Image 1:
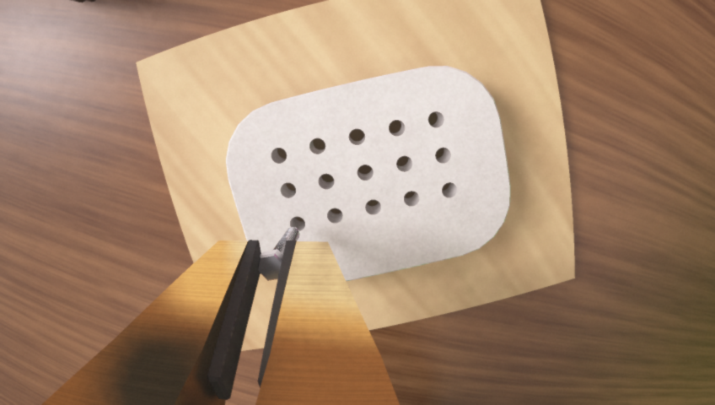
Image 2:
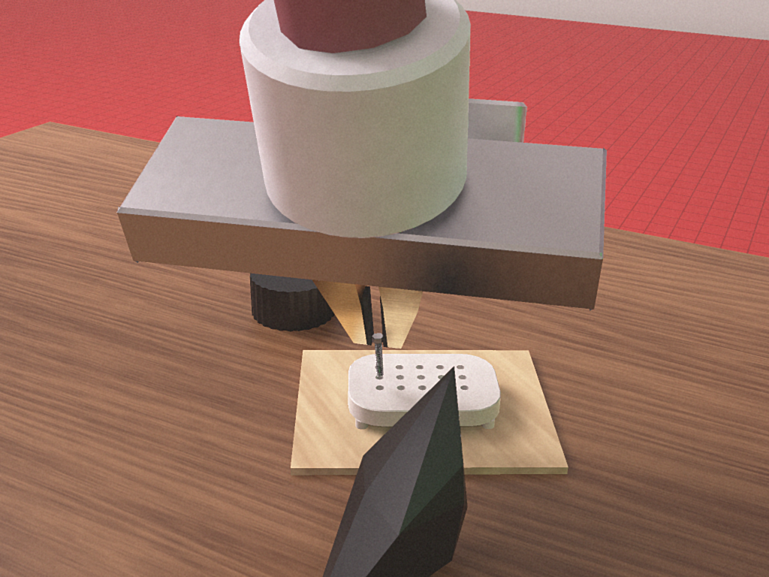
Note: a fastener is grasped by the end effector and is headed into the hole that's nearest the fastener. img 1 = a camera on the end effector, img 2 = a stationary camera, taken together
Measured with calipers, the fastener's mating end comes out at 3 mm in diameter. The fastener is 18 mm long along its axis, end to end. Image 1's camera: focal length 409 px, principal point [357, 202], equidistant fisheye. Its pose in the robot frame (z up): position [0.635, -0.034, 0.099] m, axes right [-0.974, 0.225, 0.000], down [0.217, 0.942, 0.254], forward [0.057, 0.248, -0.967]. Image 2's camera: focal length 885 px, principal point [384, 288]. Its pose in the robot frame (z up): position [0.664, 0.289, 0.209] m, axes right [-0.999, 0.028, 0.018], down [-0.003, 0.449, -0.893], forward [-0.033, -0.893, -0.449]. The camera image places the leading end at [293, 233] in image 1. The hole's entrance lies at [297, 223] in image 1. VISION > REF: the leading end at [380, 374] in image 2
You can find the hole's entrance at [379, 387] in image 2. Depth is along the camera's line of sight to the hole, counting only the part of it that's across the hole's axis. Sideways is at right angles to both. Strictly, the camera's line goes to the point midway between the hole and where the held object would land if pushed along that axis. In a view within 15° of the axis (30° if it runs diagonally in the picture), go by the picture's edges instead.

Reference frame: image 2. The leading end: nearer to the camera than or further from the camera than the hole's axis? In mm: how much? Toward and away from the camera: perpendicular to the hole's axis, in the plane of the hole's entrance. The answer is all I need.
0 mm
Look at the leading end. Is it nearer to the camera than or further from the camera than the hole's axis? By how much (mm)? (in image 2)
0 mm
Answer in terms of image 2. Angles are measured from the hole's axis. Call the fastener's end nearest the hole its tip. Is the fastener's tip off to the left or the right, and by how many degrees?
The right, 4°
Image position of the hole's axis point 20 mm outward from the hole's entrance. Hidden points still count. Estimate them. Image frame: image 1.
[281, 258]
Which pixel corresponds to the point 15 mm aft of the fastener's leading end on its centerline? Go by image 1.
[274, 261]
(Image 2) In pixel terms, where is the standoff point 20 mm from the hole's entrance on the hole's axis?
[380, 344]
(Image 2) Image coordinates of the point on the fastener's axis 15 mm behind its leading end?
[378, 341]
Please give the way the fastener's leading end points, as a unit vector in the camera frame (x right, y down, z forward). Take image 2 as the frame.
[0.05, 0.90, 0.44]
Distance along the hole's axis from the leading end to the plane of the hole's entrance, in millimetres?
6 mm
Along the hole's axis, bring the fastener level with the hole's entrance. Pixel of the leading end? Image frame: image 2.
[379, 387]
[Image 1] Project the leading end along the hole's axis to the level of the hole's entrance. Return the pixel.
[297, 224]
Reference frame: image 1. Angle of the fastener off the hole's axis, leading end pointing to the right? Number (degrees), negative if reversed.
3
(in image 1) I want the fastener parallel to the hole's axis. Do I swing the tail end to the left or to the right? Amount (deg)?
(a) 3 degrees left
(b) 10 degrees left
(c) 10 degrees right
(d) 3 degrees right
d
